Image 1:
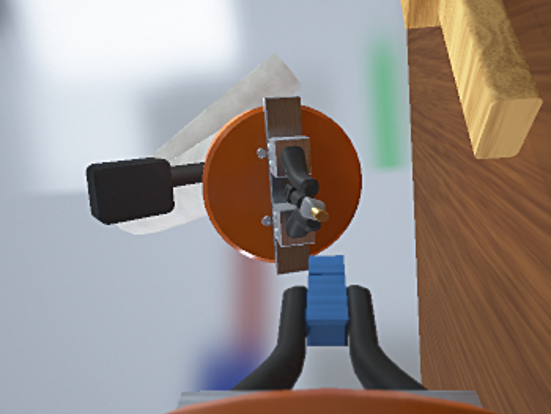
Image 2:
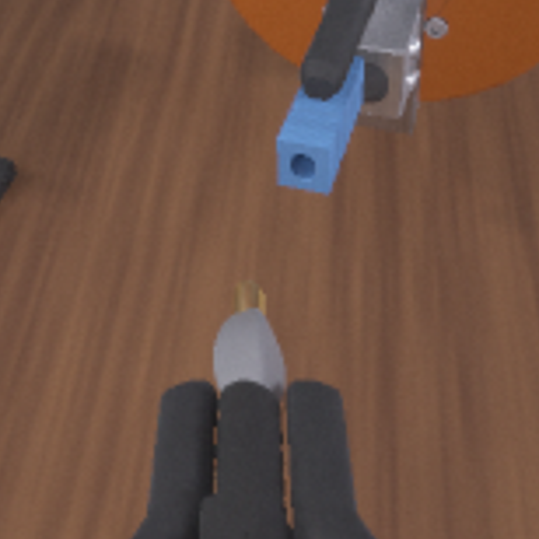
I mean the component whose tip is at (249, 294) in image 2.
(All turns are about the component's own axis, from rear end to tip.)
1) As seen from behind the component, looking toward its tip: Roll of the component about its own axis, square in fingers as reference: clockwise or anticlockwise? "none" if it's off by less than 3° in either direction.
Anticlockwise
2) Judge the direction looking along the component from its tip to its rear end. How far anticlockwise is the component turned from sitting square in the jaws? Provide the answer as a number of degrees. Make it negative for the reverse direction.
-22
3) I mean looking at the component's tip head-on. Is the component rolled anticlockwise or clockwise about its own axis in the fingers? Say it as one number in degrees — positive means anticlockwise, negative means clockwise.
-22
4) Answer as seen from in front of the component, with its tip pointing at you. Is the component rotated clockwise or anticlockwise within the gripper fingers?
Clockwise
